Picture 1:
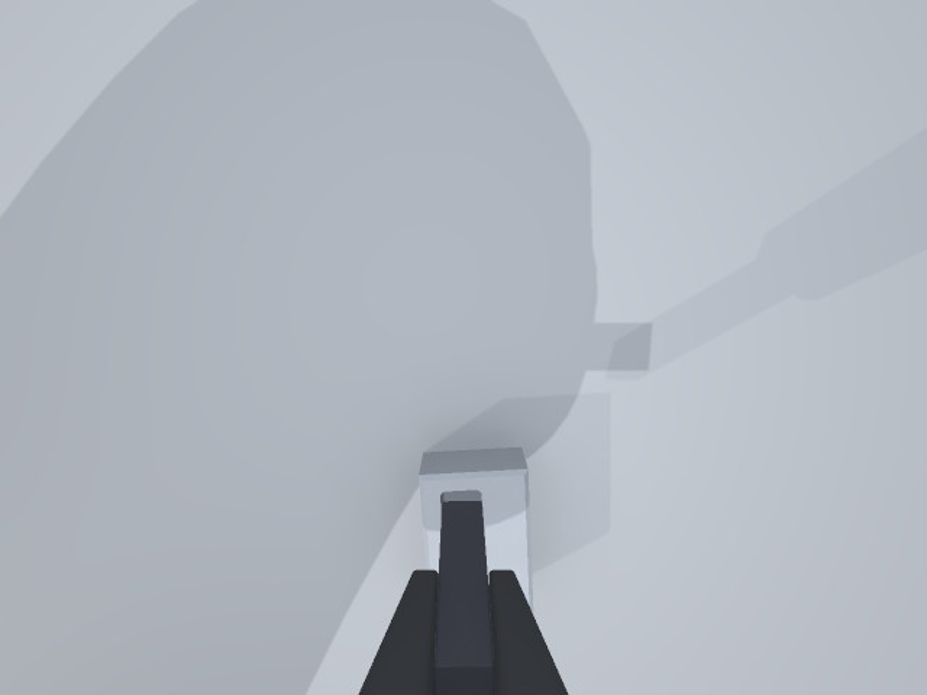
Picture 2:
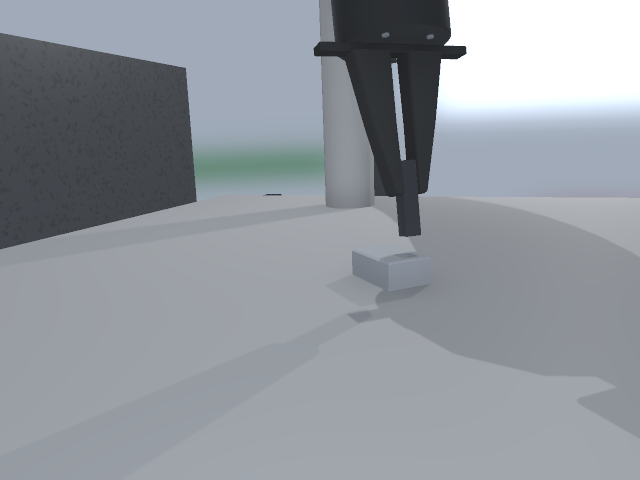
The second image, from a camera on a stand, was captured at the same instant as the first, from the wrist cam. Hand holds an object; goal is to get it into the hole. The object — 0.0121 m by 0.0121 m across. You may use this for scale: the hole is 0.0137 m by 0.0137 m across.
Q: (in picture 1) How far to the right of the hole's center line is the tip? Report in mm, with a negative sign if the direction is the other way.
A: 0.1
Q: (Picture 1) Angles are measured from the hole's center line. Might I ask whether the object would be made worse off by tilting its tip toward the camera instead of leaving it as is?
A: Yes
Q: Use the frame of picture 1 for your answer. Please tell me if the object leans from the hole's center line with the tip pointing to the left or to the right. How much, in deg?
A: Left, 1°
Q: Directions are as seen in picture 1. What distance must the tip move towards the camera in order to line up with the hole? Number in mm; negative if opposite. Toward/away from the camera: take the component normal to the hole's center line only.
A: -6.1
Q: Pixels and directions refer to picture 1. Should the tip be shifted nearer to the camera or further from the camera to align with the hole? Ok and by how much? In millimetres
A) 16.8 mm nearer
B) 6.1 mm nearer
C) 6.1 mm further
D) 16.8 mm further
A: C
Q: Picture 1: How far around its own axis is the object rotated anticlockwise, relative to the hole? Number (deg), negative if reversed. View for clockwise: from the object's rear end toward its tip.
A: -3
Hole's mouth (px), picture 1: [461, 509]
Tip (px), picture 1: [462, 517]
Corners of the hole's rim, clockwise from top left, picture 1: [439, 491], [481, 489], [483, 527], [442, 529]
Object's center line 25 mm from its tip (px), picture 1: [462, 581]
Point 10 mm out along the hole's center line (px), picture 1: [461, 525]
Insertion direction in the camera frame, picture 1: [0.00, -0.19, 0.98]
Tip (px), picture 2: [410, 235]
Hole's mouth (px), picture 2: [405, 255]
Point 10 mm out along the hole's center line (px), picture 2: [405, 242]
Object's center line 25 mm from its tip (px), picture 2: [407, 200]
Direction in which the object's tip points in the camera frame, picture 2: [0.09, 0.99, 0.07]
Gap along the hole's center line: 15.8 mm
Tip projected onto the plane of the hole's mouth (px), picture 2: [410, 257]
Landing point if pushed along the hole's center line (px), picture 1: [462, 492]
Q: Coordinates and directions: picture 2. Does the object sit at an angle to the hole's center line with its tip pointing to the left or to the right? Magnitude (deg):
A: Right, 5°
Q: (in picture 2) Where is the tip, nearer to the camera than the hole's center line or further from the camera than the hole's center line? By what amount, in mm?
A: Nearer, 5.3 mm
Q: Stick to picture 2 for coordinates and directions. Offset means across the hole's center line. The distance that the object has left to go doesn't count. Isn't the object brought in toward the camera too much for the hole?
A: Yes
